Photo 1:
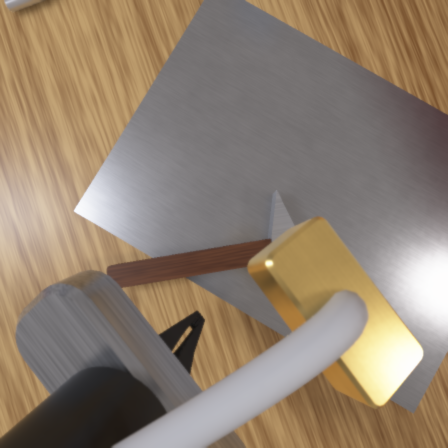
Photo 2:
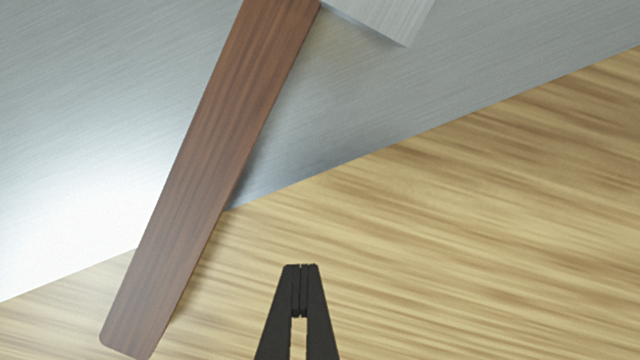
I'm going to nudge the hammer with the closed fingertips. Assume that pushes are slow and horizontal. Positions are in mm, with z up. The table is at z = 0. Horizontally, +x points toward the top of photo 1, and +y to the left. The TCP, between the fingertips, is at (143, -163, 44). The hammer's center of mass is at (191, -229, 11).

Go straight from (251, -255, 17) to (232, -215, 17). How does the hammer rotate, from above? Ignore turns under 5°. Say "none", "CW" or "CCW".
CCW
